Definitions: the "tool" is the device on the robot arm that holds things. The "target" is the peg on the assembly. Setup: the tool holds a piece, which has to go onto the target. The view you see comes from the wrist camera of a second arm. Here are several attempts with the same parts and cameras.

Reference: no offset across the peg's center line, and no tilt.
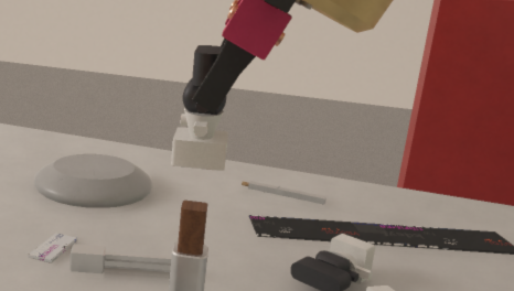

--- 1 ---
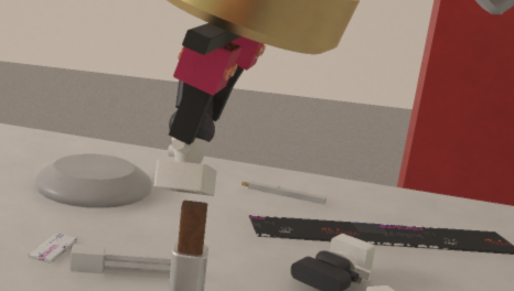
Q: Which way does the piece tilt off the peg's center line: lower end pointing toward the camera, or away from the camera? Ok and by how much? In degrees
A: toward, 24°

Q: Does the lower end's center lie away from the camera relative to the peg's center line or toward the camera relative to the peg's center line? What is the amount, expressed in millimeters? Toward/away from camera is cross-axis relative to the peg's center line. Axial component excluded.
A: 0.0 mm
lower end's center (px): (184, 191)
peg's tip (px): (194, 205)
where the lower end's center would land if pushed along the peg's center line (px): (183, 204)
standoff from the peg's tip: 6.1 mm

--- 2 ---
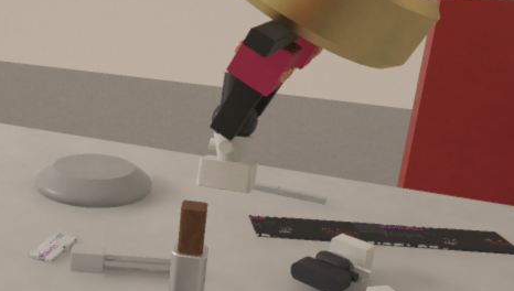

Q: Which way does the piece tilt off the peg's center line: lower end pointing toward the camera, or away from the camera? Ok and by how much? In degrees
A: toward, 11°

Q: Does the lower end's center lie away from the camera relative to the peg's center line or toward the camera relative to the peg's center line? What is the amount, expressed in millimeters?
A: toward, 1.1 mm
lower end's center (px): (226, 186)
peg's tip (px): (194, 205)
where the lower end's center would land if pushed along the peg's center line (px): (223, 209)
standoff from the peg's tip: 10.6 mm

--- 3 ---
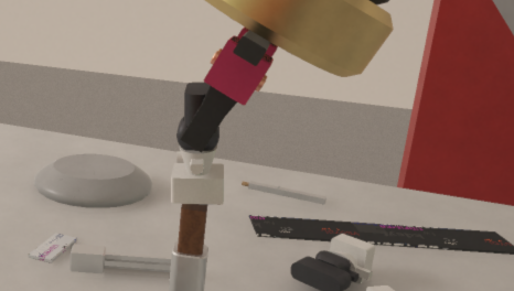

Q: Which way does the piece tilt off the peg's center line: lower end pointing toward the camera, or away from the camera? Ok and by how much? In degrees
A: 0°

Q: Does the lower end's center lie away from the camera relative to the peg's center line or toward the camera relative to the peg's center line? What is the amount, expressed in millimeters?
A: away, 1.6 mm
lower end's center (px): (197, 195)
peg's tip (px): (194, 205)
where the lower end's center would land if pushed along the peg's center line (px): (196, 204)
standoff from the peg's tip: 4.3 mm

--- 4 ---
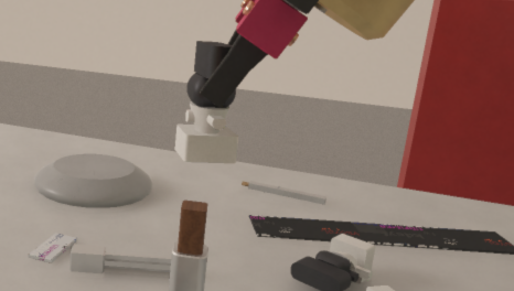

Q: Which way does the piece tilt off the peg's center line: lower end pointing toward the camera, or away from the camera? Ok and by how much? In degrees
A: toward, 3°

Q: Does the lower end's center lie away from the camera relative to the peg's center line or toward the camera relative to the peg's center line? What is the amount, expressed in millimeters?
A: away, 0.6 mm
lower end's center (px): (204, 156)
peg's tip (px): (194, 205)
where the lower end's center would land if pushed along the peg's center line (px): (199, 205)
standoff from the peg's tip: 22.3 mm

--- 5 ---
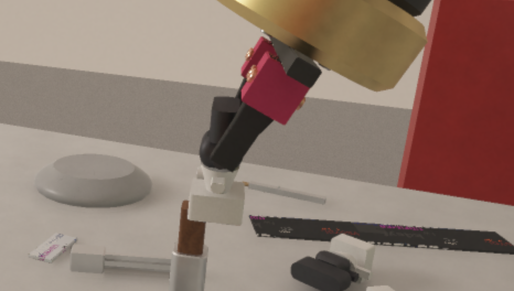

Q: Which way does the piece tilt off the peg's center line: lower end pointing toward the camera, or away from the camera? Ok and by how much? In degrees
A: 0°

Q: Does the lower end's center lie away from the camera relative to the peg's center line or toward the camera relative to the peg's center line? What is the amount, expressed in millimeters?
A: toward, 6.7 mm
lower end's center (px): (215, 213)
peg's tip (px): (194, 205)
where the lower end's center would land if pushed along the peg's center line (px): (215, 213)
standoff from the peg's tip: 0.3 mm

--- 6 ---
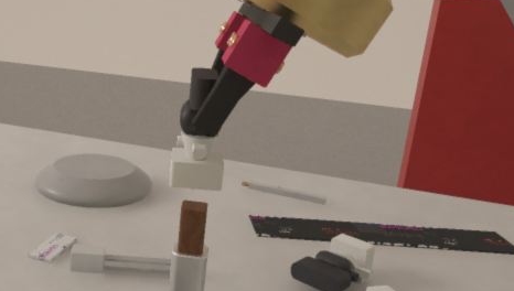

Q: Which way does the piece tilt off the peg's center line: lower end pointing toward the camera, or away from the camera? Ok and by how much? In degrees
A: 0°

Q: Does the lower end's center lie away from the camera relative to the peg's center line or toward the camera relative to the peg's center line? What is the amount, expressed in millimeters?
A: away, 3.9 mm
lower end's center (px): (194, 180)
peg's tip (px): (194, 205)
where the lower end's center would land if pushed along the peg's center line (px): (192, 202)
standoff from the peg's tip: 10.0 mm

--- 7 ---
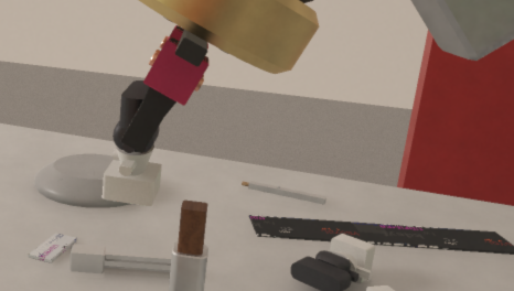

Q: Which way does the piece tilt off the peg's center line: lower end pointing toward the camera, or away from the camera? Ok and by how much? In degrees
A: away, 4°

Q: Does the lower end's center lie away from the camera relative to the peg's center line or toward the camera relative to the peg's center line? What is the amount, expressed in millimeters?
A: away, 1.7 mm
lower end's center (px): (131, 193)
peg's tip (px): (194, 205)
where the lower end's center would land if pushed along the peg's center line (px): (131, 198)
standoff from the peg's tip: 2.7 mm
